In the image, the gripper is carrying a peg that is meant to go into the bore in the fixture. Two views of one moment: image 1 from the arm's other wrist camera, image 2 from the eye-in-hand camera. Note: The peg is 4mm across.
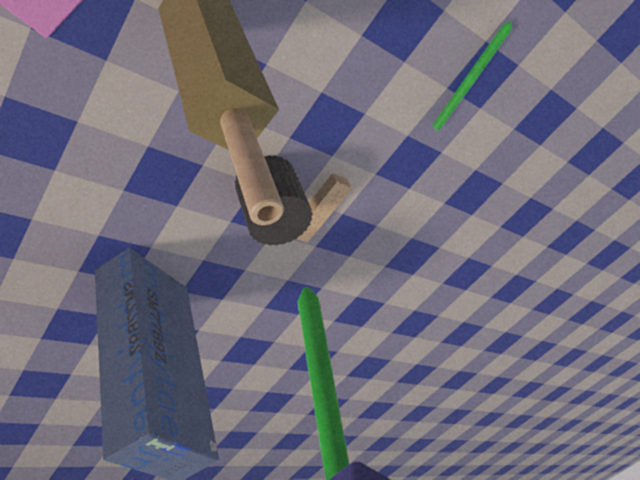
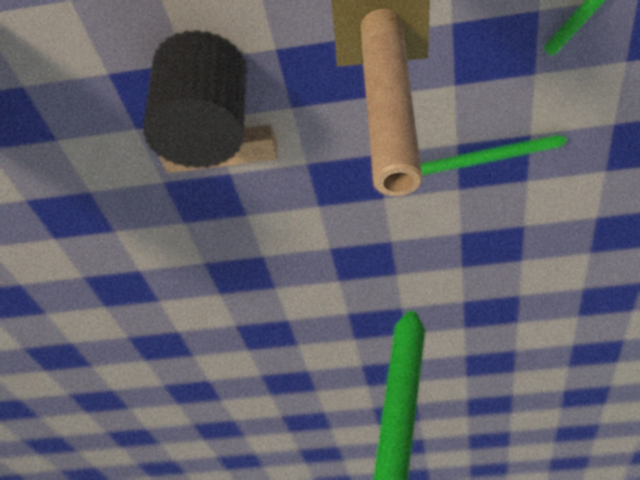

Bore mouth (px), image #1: (267, 213)
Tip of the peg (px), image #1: (306, 289)
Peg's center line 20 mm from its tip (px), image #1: (324, 392)
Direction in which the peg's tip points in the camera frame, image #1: [-0.16, -0.81, 0.56]
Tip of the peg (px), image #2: (412, 313)
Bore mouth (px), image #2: (398, 182)
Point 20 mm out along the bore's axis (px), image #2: (410, 301)
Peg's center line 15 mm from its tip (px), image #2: (398, 418)
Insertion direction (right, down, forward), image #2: [-0.02, -0.81, 0.59]
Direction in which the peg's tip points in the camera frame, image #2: [0.18, -0.81, 0.57]
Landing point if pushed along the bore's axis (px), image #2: (399, 196)
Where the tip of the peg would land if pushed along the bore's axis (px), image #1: (280, 217)
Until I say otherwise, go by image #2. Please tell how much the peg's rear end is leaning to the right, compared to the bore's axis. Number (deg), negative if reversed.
-11.6
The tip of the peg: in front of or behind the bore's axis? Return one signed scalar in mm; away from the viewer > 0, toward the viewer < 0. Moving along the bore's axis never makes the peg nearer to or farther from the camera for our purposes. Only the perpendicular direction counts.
3
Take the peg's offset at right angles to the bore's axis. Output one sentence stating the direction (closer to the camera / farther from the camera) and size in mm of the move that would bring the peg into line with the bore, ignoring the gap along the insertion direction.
Move it 3 mm closer to the camera.
